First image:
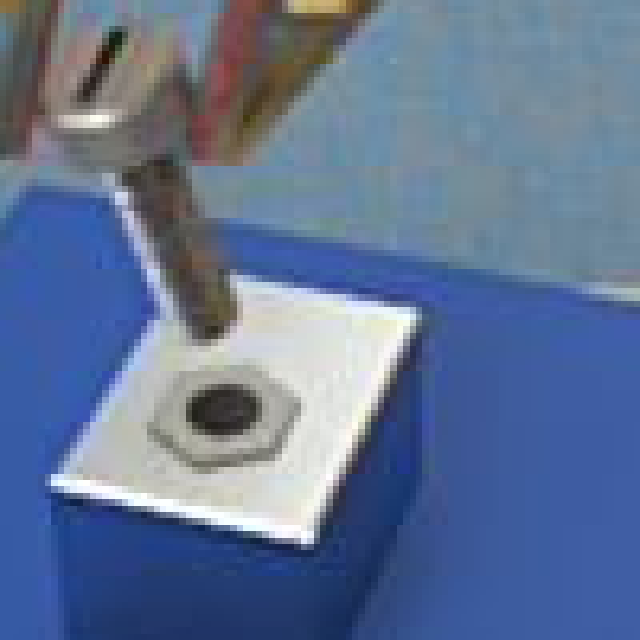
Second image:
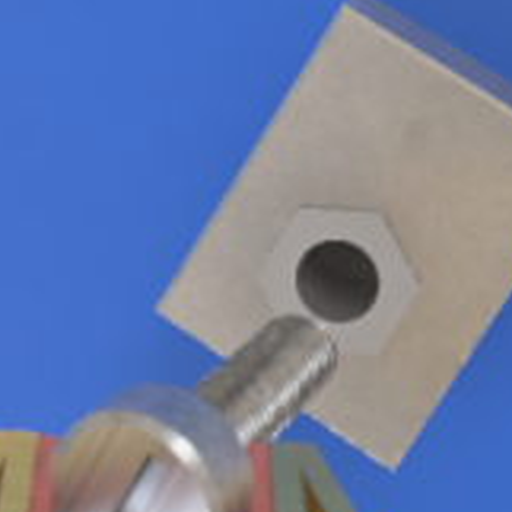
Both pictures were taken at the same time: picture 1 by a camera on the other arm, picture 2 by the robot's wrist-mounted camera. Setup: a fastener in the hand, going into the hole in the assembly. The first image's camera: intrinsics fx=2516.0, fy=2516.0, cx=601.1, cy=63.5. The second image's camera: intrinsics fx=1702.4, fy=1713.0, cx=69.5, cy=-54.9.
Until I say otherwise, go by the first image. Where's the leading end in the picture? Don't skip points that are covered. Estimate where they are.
(205, 319)
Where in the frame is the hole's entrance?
(224, 410)
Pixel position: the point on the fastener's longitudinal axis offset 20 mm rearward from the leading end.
(152, 190)
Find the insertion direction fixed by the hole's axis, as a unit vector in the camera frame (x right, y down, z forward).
[-0.05, 0.83, 0.56]
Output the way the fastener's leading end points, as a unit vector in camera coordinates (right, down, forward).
[0.16, 0.72, 0.68]
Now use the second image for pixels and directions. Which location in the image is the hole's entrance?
(337, 281)
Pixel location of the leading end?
(300, 350)
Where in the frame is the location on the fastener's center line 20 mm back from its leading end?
(218, 427)
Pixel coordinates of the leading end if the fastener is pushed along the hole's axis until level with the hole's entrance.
(318, 310)
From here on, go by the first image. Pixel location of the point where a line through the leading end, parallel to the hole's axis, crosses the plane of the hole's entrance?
(211, 432)
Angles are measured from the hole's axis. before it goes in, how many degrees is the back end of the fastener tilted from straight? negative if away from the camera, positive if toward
+7°
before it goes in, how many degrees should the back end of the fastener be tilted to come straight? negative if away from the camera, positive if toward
-7°
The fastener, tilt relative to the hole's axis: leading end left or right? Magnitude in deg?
13 degrees right
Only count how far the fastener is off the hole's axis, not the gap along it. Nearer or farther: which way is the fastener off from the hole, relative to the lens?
Nearer
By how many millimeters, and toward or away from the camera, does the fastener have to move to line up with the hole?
3.4 mm away from the camera.
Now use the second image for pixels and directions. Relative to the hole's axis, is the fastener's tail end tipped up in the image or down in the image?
Down
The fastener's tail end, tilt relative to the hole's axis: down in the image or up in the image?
Down
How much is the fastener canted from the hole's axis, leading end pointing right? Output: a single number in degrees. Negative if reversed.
14
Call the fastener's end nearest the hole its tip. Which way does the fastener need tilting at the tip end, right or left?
Left
